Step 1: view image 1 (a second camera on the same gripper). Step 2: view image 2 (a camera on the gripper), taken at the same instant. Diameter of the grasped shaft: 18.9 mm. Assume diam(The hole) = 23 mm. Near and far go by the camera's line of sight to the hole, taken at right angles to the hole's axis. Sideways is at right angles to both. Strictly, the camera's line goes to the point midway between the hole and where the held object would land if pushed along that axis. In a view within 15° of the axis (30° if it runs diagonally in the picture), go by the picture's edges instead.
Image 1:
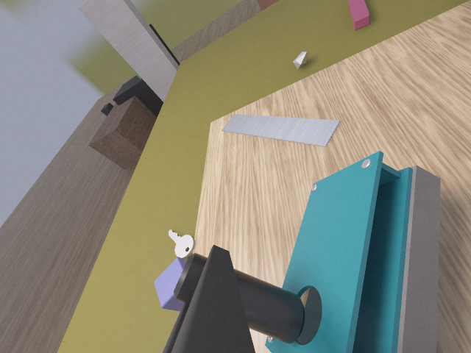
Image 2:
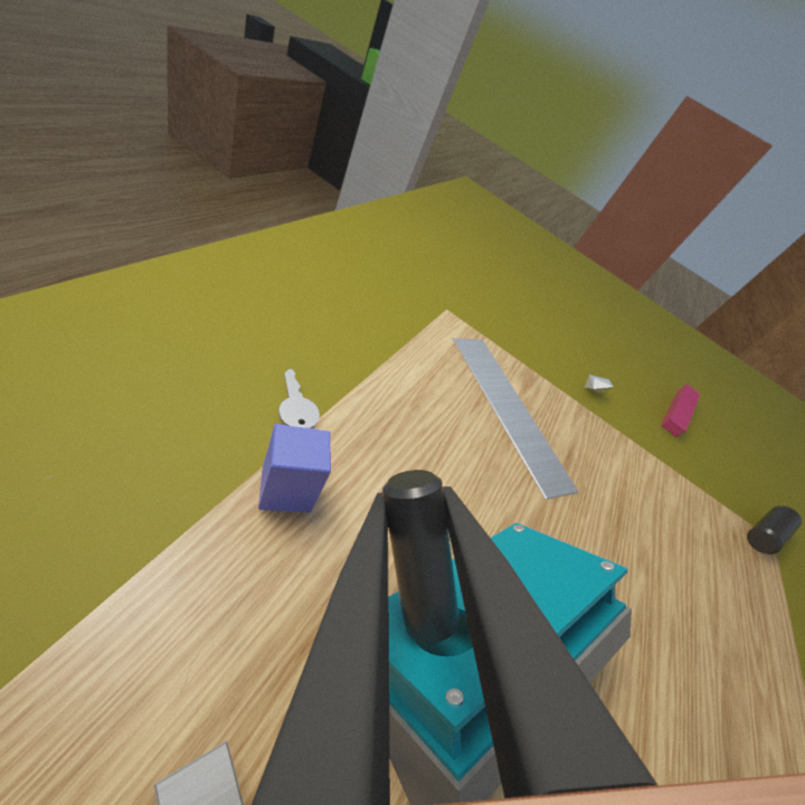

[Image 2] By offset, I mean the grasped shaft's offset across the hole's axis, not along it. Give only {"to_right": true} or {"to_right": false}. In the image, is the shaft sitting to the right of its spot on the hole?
{"to_right": false}
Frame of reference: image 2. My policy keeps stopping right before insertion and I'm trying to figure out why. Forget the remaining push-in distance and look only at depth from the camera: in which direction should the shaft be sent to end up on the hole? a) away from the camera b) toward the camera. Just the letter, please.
a
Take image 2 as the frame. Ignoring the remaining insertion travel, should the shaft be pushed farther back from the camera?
Yes.
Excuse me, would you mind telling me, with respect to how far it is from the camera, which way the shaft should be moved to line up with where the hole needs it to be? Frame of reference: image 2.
Farther from the camera
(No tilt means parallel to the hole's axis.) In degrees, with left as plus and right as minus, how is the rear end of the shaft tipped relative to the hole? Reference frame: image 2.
+4°
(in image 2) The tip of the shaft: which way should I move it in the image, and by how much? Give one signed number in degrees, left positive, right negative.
4°
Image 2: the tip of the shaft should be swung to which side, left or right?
left
